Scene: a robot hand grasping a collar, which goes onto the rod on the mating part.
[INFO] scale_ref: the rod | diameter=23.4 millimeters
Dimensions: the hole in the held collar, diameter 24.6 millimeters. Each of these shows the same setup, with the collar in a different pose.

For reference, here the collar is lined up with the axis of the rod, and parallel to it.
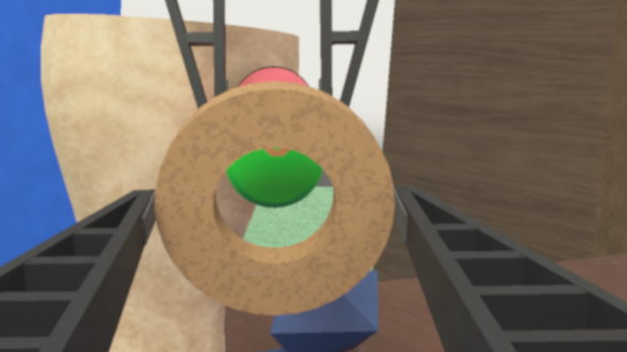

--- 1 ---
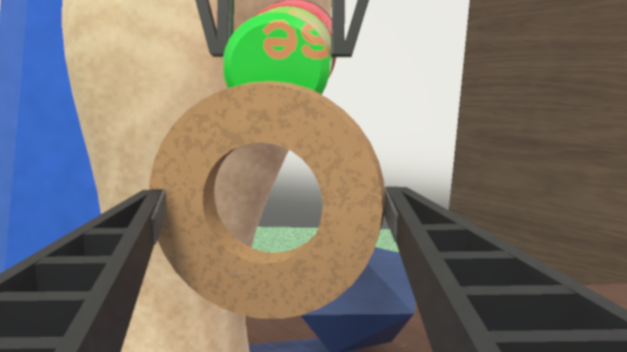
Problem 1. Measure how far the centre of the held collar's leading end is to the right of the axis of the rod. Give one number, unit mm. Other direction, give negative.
0

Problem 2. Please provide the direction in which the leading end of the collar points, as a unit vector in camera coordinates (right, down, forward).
[0.21, -0.13, 0.97]

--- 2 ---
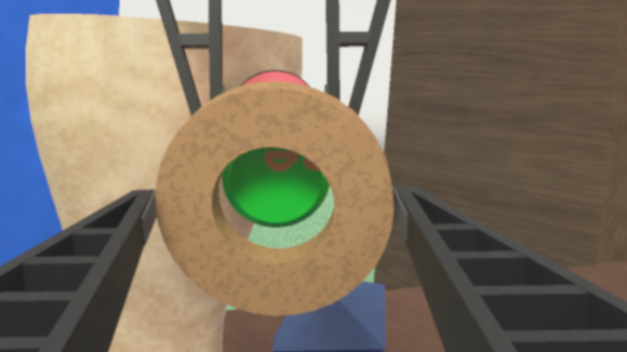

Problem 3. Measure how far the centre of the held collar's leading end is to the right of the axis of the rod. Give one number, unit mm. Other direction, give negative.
0

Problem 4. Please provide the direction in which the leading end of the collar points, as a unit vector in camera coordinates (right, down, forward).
[0.10, -0.25, 0.96]

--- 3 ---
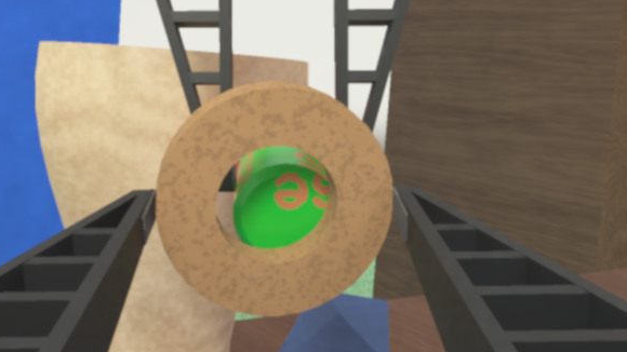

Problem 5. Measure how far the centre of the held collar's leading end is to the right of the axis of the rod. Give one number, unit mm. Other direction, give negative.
-3

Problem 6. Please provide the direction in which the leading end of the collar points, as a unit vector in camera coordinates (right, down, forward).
[-0.15, -0.23, 0.96]

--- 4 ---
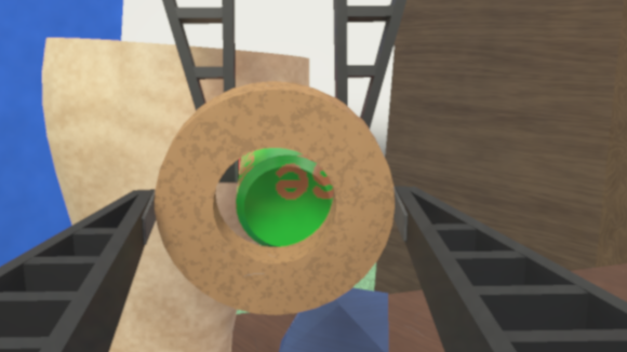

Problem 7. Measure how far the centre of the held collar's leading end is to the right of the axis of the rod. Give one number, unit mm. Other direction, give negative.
-3

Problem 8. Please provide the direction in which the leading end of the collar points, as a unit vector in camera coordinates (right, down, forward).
[-0.01, -0.27, 0.96]

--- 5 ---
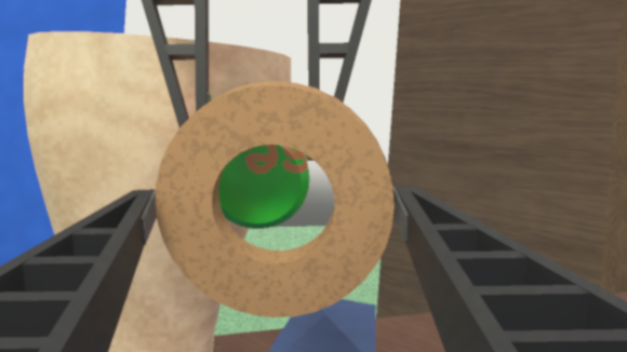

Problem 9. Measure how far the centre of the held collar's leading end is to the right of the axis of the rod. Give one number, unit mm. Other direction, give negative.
4

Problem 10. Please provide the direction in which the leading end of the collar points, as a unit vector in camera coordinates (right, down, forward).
[0.09, -0.18, 0.98]

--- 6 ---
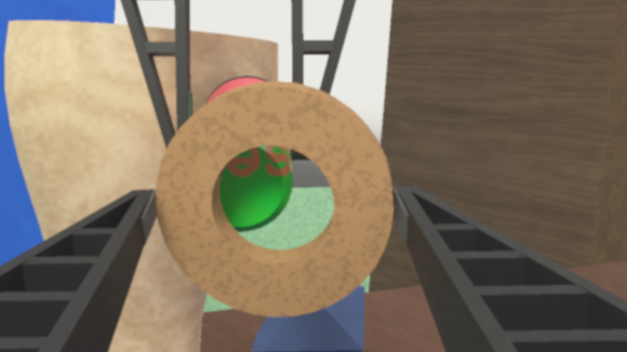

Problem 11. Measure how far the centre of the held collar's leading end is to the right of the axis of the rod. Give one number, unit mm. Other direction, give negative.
8

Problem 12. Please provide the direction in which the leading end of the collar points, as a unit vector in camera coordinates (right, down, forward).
[0.13, -0.21, 0.97]

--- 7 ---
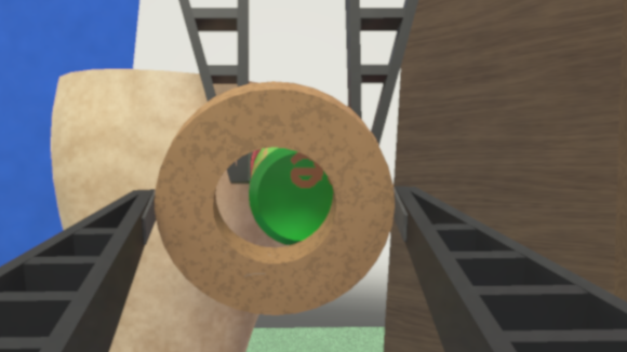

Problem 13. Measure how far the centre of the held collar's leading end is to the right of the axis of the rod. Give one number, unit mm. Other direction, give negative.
-6

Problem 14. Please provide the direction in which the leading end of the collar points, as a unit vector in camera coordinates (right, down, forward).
[-0.01, -0.26, 0.96]
